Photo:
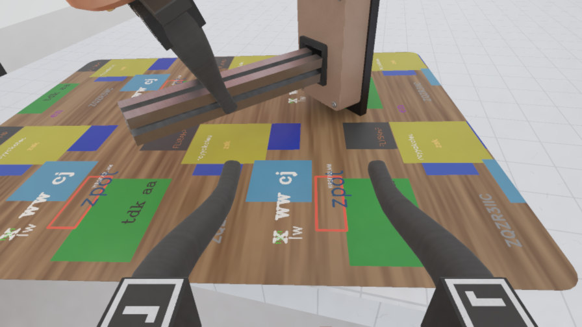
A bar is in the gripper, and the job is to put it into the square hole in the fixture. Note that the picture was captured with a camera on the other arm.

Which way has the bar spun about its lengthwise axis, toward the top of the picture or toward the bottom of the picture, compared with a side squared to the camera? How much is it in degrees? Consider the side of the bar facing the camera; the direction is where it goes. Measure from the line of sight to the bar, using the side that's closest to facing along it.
35 deg down

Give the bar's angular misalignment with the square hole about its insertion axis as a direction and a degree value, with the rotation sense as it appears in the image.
clockwise 8 deg

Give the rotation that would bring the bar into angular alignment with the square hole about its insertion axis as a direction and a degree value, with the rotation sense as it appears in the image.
anticlockwise 8 deg

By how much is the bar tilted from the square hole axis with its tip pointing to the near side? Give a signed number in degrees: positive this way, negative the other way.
0

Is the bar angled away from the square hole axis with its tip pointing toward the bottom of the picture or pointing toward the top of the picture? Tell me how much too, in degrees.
0 deg

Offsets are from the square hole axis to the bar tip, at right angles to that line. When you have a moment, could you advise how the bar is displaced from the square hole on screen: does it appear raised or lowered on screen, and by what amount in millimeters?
Lowered, 2.9 mm

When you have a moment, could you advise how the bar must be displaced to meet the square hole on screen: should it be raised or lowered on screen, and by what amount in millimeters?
Raised, 2.9 mm

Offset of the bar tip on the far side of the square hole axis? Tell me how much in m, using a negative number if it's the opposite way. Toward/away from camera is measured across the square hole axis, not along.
-0.0048

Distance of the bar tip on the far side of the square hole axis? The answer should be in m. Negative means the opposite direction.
-0.0048

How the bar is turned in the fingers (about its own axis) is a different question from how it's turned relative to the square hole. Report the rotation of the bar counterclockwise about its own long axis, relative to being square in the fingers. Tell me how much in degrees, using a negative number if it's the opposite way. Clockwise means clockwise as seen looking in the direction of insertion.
0

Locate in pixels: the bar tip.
(313, 64)

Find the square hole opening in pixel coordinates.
(311, 61)

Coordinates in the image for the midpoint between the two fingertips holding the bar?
(223, 100)

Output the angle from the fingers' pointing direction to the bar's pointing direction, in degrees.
68

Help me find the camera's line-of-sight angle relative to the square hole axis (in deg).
55

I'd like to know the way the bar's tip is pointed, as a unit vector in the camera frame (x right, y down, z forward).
[0.82, -0.38, 0.42]

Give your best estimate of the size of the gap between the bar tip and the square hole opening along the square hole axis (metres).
0.0030

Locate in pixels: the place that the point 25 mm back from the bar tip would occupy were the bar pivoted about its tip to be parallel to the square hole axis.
(286, 73)

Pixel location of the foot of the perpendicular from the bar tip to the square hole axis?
(308, 62)

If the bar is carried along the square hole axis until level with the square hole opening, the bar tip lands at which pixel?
(316, 63)
